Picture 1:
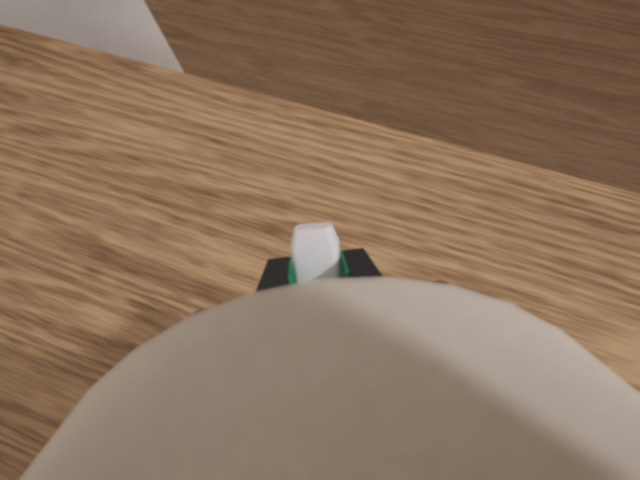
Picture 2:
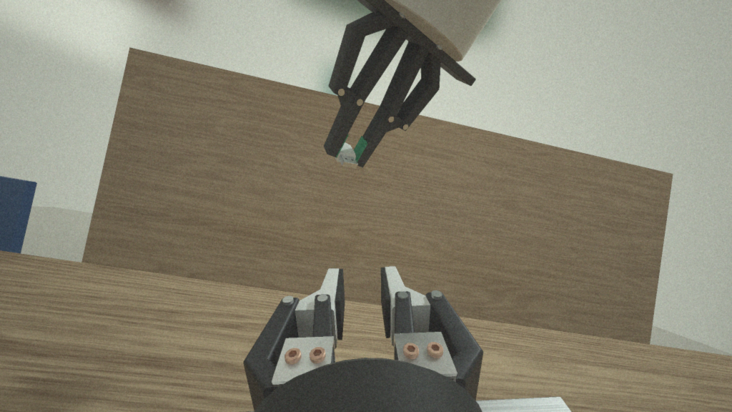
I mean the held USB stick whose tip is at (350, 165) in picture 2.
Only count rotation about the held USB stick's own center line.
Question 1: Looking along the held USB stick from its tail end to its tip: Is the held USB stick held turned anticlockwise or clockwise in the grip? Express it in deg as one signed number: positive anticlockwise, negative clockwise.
-10

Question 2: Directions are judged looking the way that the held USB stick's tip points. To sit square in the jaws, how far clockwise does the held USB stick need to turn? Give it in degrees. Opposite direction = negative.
-10
